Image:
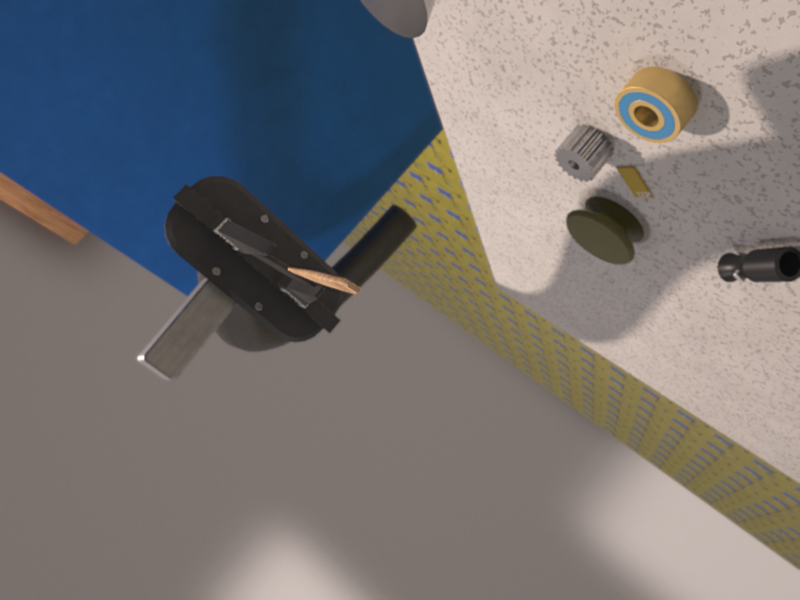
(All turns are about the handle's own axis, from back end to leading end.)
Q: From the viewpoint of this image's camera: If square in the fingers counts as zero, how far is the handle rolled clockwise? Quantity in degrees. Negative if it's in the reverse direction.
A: -11

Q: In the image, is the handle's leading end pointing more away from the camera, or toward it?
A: Toward
